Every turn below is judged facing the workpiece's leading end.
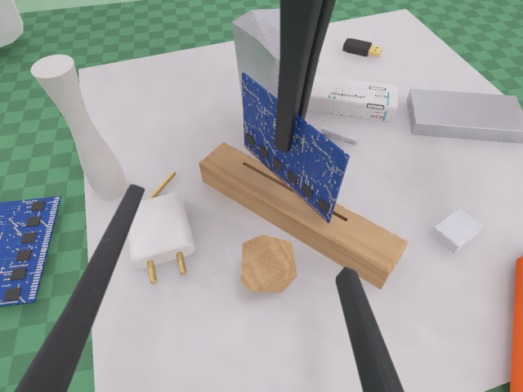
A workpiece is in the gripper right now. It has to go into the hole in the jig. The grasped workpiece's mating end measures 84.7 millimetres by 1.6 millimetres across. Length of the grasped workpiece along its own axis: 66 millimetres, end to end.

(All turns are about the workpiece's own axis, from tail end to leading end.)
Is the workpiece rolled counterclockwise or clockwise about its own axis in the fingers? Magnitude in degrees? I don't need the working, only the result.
12 degrees counterclockwise
